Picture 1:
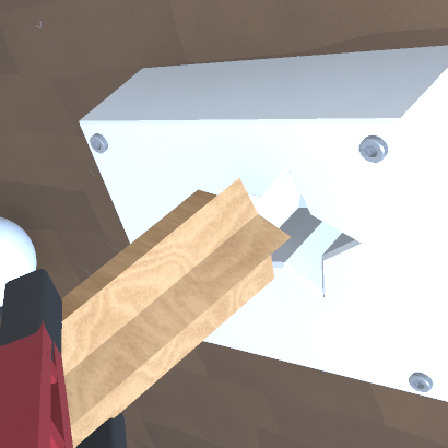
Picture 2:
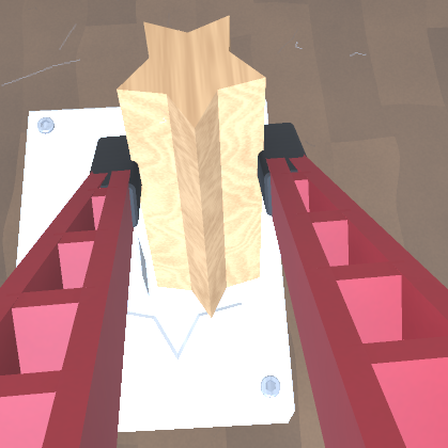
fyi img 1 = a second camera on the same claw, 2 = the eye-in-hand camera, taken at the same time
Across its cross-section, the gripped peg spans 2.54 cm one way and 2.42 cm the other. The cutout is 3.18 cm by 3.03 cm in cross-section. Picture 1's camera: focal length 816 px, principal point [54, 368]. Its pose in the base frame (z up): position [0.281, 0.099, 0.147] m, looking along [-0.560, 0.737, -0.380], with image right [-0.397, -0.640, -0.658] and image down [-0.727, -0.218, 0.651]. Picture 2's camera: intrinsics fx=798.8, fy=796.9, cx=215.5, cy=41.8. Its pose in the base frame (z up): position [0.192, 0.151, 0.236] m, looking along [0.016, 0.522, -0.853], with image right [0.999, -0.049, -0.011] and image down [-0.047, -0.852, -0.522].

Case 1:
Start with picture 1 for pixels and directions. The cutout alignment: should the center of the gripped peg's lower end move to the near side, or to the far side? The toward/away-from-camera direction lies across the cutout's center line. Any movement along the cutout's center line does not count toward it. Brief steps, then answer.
Picture 1: tip at [243, 226], cutout at [284, 234]
Picture 2: tip at [207, 266], cutout at [175, 284]
Let g be the gap along the axis, d the offset away from picture 1's camera, and s the offset to the right in picture 1
s ≈ -7.5 mm
In picture 1 it looks 4.3 mm out along the axis: 0.77 g + 0.64 d + 0.02 s = 4.3
In picture 2 it looks 2.5 mm out along the axis: 0.26 g + 0.83 d - 0.5 s = 2.5
Solving: g = 9.5 mm, d = -4.5 mm
So: far side
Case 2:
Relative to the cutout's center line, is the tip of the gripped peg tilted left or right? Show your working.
Tip at [243, 226]
50 mm back along its center line: [69, 372]
If it were straight, that would be at [92, 381]
The difference has a component of 24.3 px left
At about 5.2 px/mm, that's 24.3 / 5.2 = 4.7 mm
Its back end leans asin(4.7 / 50) = 5° that way, so its tip points right
So: right
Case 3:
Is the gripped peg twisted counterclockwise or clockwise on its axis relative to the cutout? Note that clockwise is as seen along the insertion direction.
counterclockwise
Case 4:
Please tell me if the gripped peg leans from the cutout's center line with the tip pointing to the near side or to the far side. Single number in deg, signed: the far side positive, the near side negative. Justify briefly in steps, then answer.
If it were straight, the gripped peg would be seen about 52° from end-on
It's seen about 59° from end-on
Its back end leans 59 - 52 = 7° to the far side, so its tip points to the near side
So: -7
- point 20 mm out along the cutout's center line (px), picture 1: [232, 290]
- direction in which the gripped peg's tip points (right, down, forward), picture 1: [0.74, -0.62, 0.26]
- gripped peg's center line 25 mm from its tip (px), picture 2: [203, 219]
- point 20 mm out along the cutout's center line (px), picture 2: [171, 262]
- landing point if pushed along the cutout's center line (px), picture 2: [208, 276]
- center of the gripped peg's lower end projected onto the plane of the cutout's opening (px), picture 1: [268, 201]
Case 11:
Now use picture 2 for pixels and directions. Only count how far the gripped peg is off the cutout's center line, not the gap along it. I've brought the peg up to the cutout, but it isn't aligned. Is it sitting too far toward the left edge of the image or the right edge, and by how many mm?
The right edge, 8.4 mm
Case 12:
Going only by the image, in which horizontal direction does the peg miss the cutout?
Rightward
